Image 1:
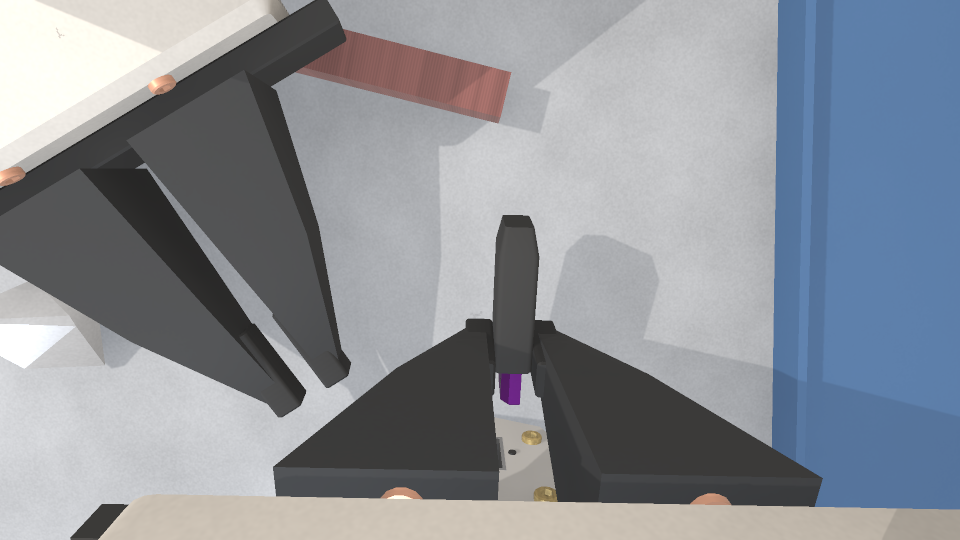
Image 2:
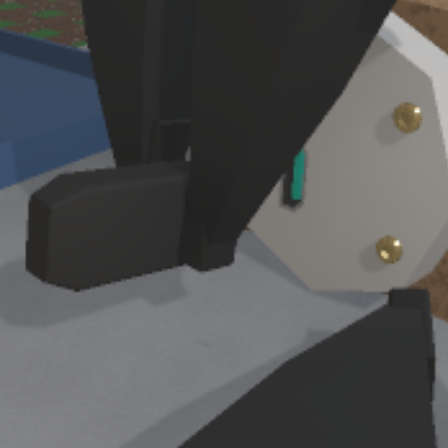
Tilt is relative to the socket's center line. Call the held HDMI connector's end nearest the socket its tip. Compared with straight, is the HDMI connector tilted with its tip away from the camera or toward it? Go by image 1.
It's tilted with its tip away from the camera.
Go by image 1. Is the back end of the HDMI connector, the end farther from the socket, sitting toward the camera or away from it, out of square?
Toward the camera
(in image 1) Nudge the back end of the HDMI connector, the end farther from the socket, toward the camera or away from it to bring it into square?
Away from it
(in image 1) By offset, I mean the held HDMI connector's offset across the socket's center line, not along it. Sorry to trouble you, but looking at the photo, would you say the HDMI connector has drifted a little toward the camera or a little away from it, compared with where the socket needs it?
away
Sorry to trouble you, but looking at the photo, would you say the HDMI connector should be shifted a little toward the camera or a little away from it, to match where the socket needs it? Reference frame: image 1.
toward
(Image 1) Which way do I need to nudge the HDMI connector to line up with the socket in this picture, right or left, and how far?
Left, 4 mm
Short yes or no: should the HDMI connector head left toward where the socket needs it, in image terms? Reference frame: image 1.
Yes
